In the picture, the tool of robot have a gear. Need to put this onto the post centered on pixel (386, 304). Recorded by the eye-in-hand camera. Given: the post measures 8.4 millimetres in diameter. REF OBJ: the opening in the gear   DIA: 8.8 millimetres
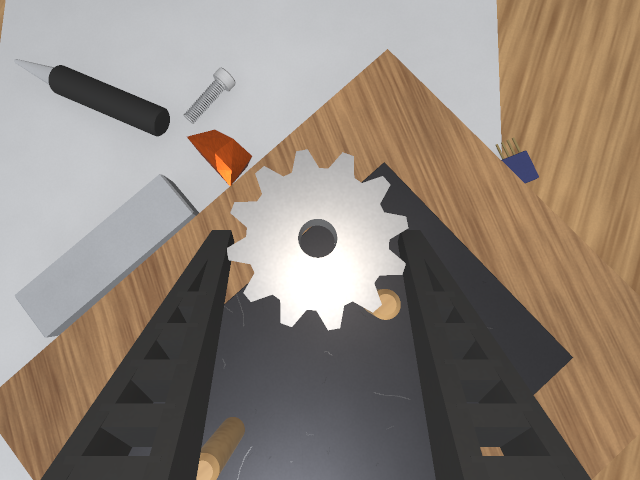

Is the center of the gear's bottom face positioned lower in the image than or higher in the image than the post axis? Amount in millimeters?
Higher, 15.9 mm
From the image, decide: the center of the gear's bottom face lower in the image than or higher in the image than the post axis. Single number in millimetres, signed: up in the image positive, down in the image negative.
+15.9
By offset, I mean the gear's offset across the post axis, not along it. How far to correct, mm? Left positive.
-18.3 mm
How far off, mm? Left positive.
18.3 mm
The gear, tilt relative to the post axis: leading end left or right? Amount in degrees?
Left, 3°
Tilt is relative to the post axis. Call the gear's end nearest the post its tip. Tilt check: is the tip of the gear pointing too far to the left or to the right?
left
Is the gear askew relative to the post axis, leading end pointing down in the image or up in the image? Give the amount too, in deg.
Up, 2°
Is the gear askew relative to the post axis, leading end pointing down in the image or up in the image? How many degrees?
Up, 2°
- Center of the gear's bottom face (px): [317, 242]
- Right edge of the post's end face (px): [396, 304]
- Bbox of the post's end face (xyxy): [375, 294, 396, 315]
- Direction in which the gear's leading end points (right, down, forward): [0.00, 0.07, 1.00]
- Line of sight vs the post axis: 8°
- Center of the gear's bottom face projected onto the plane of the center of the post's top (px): [318, 246]
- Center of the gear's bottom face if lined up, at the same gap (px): [391, 305]
